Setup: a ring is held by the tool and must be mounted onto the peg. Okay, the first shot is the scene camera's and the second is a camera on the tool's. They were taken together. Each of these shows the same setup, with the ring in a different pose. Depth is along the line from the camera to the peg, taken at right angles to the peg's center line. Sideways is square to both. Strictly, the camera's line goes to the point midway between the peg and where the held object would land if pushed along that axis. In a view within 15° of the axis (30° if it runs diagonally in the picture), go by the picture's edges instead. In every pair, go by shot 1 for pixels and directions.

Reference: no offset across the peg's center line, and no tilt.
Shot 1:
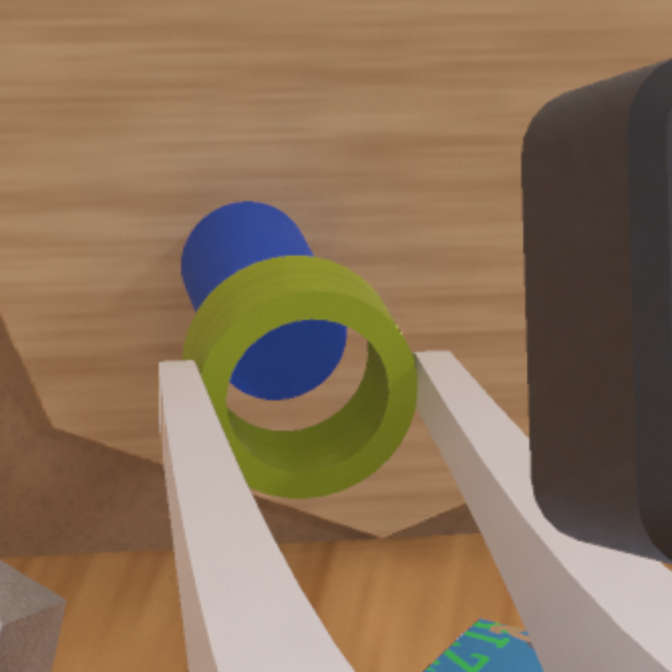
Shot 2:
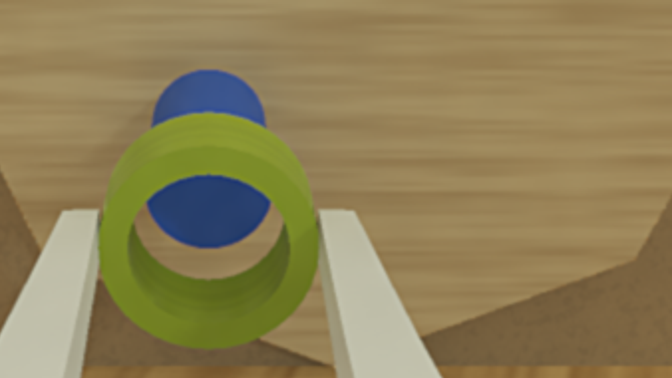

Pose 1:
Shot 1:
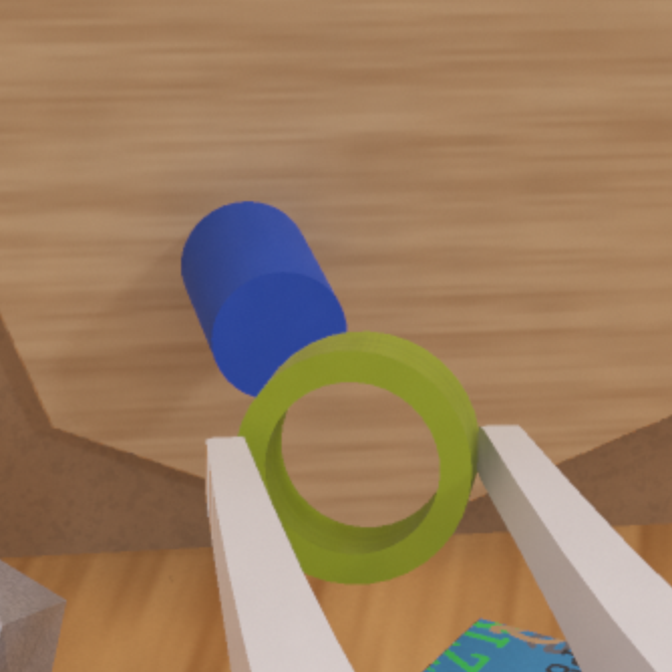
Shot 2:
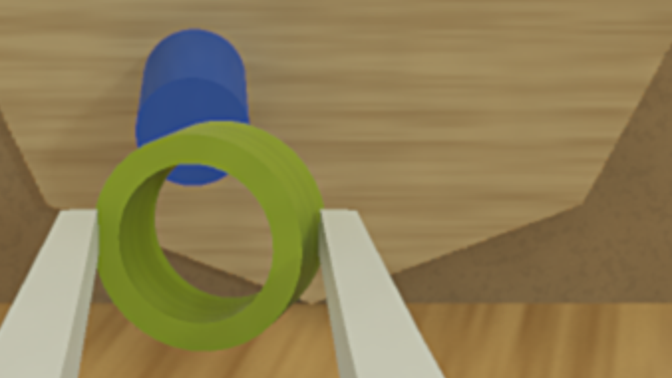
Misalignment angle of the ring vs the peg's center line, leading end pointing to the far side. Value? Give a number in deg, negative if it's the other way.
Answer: 18

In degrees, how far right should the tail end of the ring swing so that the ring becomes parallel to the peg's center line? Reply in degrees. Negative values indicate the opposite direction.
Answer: 12

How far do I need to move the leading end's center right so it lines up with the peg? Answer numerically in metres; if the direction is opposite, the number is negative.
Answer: -0.0035
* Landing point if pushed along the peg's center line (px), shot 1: (315, 346)
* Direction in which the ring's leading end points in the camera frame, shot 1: [0.12, -0.25, 0.96]
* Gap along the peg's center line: 0.0302 m

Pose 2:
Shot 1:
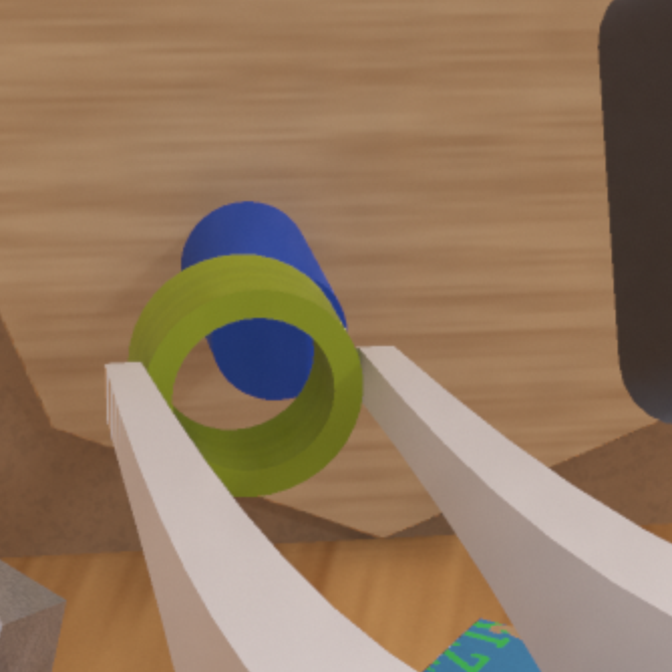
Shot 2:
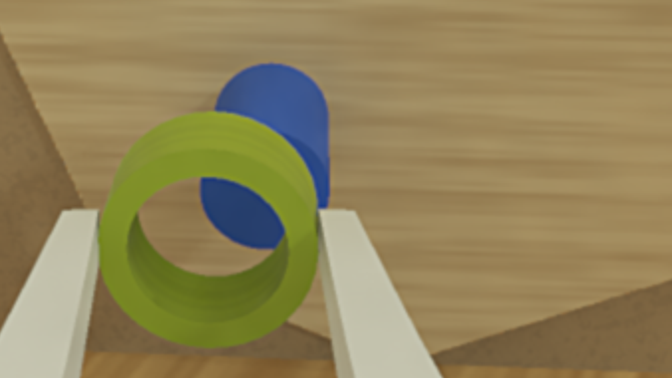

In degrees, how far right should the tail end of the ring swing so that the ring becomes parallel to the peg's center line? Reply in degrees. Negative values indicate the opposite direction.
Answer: -1

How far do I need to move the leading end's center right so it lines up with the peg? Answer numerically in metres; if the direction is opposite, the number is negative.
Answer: 0.0058
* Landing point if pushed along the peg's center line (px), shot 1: (229, 341)
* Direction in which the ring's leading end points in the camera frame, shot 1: [-0.21, -0.43, 0.88]
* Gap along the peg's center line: 0.0048 m
